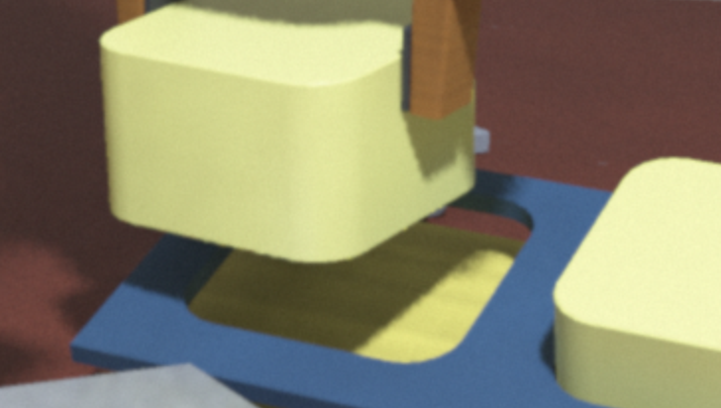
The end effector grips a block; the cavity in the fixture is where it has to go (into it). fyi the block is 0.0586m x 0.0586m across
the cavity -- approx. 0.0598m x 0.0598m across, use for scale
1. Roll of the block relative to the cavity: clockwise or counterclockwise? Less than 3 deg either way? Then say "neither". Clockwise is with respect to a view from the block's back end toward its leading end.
Clockwise

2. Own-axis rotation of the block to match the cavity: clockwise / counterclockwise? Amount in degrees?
Counterclockwise, 9 deg

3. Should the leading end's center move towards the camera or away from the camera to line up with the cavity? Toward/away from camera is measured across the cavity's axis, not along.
Towards

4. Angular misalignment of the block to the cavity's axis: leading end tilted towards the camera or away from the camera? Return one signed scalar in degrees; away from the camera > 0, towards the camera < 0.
-12

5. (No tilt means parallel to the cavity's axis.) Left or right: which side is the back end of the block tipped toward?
Right

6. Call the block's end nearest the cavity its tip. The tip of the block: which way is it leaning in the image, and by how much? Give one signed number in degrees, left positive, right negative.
3°

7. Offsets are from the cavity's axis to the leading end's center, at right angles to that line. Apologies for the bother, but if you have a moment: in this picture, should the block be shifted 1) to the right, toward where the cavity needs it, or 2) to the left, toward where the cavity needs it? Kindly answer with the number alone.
1

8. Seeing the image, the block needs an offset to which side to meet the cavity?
The right

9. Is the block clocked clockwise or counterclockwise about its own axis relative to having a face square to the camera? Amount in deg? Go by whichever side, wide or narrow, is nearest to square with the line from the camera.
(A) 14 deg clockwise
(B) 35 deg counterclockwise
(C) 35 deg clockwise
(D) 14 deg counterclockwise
C

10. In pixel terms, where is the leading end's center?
x=294, y=195

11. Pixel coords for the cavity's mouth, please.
x=361, y=259

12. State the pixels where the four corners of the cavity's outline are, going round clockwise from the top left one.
x=290, y=159, x=549, y=207, x=440, y=371, x=163, y=313

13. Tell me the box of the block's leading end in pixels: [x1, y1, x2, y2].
[89, 130, 493, 271]

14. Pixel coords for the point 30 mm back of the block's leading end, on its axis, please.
x=289, y=53

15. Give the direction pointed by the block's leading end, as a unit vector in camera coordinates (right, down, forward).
[0.02, 0.92, 0.40]

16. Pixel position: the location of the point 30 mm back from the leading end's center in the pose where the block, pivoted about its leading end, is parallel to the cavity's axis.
x=281, y=66

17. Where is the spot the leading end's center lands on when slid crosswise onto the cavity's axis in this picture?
x=356, y=198

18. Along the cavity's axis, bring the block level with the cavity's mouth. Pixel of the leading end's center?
x=300, y=256
